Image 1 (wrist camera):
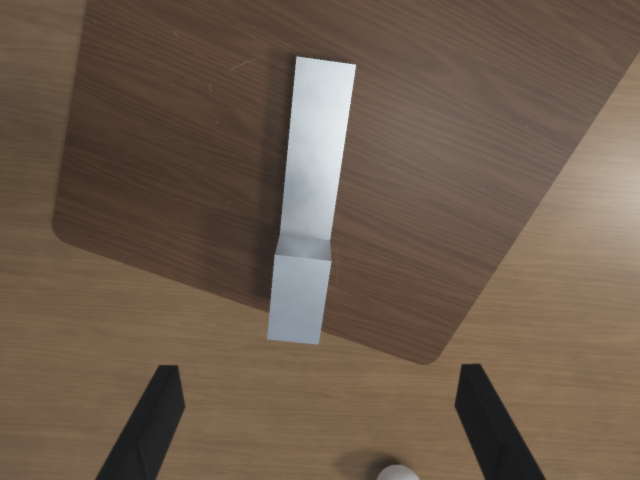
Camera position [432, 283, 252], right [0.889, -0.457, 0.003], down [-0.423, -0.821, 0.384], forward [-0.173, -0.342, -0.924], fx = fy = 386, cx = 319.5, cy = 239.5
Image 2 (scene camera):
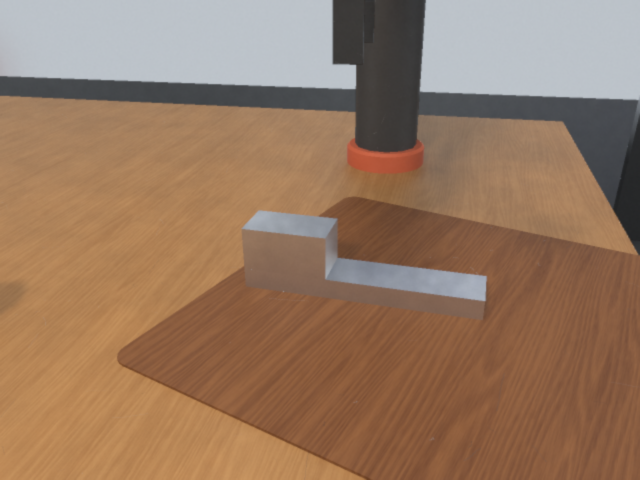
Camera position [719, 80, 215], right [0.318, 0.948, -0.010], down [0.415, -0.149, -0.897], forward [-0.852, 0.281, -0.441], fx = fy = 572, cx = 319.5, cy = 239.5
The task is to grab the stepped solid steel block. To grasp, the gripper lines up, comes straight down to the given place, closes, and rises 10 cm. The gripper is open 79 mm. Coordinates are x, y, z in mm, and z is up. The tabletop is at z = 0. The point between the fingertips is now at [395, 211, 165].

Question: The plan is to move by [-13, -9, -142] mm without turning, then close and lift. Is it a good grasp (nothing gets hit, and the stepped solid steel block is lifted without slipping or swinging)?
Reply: Yes
